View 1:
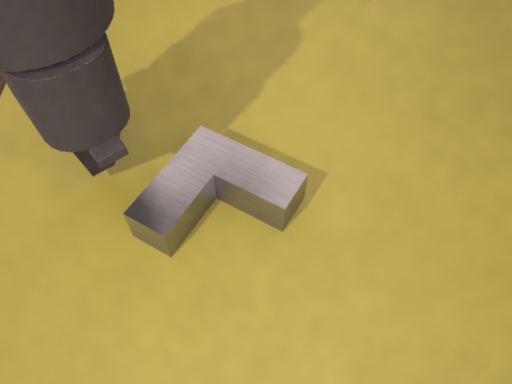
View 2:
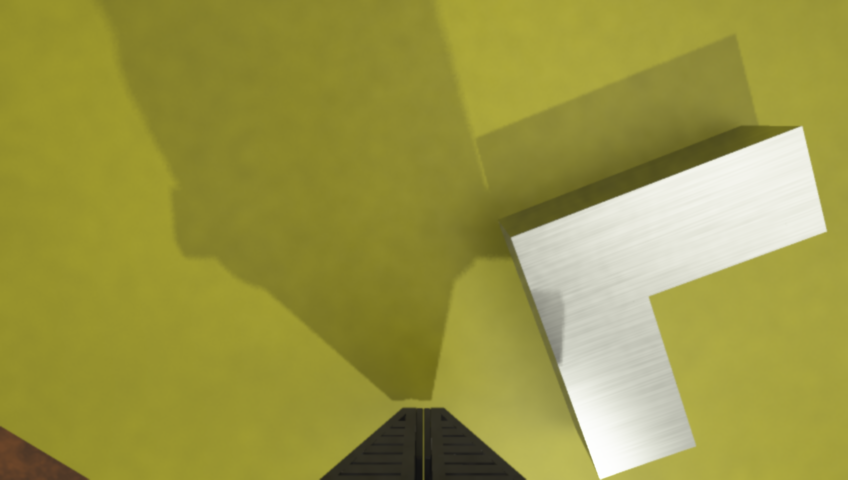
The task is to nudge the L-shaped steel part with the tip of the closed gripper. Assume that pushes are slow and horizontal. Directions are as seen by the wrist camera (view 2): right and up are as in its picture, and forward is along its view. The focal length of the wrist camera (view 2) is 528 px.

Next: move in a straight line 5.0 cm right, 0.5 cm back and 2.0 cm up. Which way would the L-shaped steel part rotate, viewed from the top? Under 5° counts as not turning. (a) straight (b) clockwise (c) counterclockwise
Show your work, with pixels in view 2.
The push goes from (423, 429) to (599, 363).
In view 2, it goes mostly right.
The center of mass is at (632, 283).
The push's line passes below the center of mass.
Pushing right, below the center of mass, turns it counterclockwise.
Answer: c

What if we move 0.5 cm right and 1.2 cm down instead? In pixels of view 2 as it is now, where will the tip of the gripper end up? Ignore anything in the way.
(440, 472)

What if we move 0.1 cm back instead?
(423, 431)
